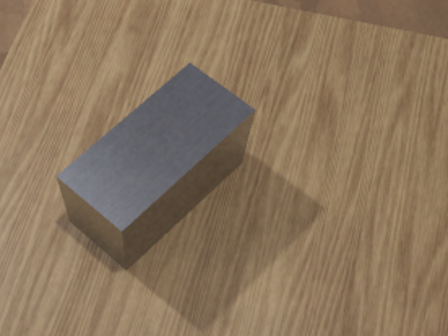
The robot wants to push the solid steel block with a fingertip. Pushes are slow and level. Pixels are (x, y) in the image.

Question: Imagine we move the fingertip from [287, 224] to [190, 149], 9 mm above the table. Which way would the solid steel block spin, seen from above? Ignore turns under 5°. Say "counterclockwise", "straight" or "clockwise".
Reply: counterclockwise
